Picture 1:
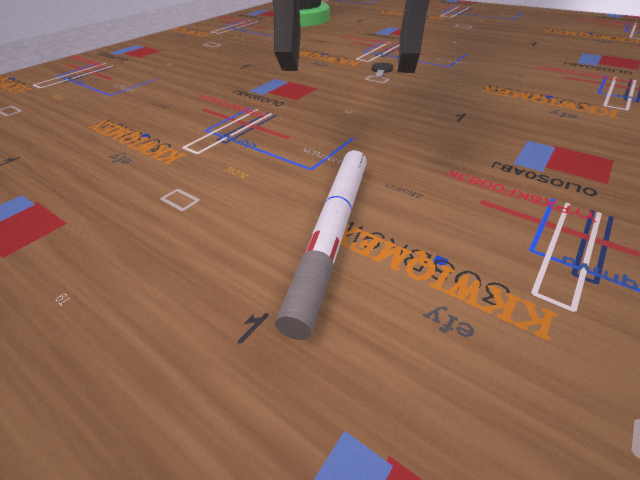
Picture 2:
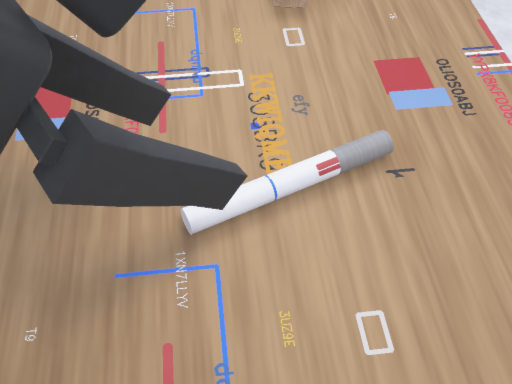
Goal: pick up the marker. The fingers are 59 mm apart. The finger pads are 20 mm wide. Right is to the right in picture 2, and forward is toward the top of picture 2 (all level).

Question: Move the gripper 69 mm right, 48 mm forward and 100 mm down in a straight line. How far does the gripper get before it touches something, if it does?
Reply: About 88 mm
